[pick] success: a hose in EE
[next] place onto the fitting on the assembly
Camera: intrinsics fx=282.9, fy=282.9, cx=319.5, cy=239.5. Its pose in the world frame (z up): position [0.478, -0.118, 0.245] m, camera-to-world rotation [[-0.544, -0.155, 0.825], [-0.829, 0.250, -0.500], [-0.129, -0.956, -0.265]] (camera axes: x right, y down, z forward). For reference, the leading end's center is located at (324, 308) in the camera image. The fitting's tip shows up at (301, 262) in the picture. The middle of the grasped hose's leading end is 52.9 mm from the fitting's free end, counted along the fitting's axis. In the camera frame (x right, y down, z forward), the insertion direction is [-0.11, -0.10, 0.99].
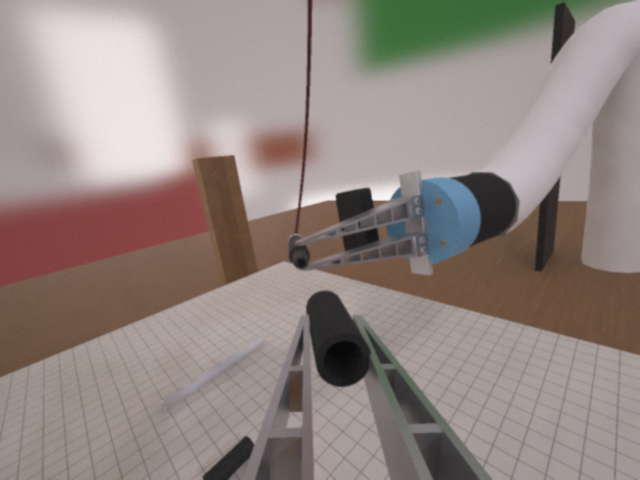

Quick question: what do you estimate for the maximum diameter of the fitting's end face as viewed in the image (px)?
13
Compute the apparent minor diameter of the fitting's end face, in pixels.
13
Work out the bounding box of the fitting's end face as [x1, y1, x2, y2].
[294, 256, 308, 269]
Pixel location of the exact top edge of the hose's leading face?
(324, 290)
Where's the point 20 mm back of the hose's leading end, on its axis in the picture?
(332, 331)
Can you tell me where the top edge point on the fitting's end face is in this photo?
(301, 256)
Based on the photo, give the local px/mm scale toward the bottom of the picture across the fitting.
1.8
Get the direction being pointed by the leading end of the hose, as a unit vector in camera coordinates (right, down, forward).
[-0.11, -0.10, 0.99]
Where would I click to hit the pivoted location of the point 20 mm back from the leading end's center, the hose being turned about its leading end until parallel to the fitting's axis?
(332, 331)
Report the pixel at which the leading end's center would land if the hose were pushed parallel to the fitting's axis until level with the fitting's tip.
(311, 275)
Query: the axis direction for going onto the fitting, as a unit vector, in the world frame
[0.89, -0.43, -0.15]
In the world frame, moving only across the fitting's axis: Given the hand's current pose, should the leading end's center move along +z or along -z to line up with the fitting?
+z
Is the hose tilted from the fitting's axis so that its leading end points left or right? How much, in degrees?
0 degrees
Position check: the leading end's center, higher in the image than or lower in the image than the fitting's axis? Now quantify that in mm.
7.1 mm lower
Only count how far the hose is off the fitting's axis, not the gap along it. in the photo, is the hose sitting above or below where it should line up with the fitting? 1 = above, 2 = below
2
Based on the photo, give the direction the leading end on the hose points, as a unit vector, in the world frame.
[0.89, -0.43, -0.15]
